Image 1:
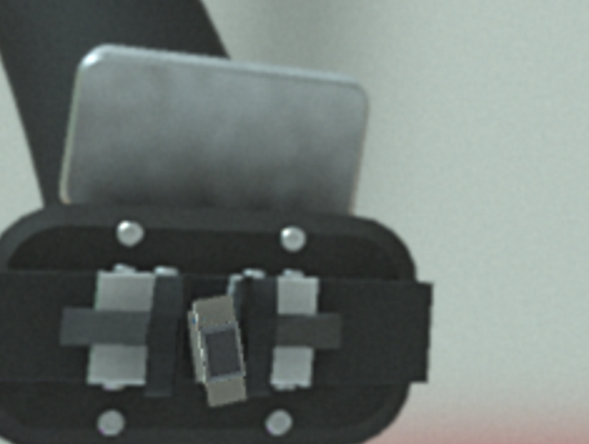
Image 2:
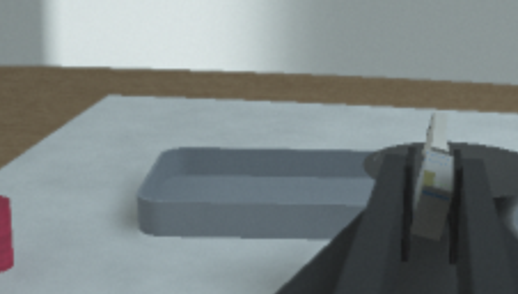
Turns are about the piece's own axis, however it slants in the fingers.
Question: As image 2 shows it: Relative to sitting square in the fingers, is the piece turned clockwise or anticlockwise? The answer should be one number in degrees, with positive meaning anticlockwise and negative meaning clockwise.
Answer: -13
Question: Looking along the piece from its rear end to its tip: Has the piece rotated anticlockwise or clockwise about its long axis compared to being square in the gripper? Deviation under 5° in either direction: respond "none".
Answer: Clockwise
